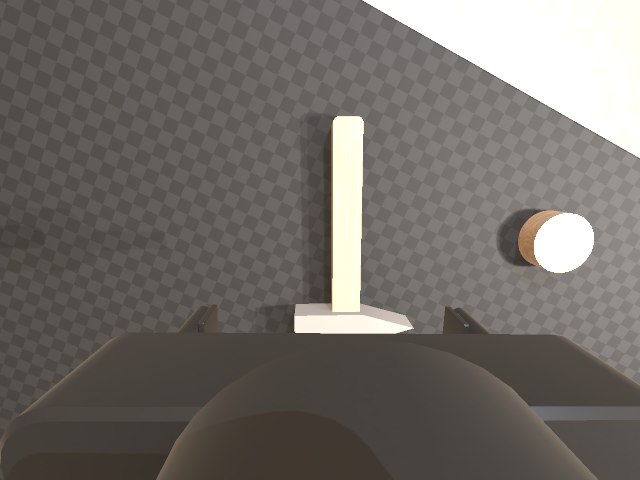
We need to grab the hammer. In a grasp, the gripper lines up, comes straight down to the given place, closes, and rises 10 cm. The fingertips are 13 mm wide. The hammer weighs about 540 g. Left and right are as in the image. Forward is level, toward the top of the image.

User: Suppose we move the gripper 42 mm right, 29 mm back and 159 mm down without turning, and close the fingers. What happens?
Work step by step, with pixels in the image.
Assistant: Open fingertips: (312, 272) and (418, 274)
Their height above the table: 8 mm
Way in: clear.
The fingers overlap it by 13 mm from their tips.
Width at the pads: 27 mm
Once gripped, the pads press on it about 15° from head-on.
Weight: about 540 g
Center of mass: (341, 313), 37 mm horizontally from the middle of where it's gripped
That's more twist than the pads can resist.
Answer: It swings in the fingers, since they grip too far from its center of mass.

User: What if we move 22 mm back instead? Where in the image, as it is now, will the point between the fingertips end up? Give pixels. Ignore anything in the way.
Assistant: (331, 365)

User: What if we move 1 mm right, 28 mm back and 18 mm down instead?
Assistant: (330, 356)
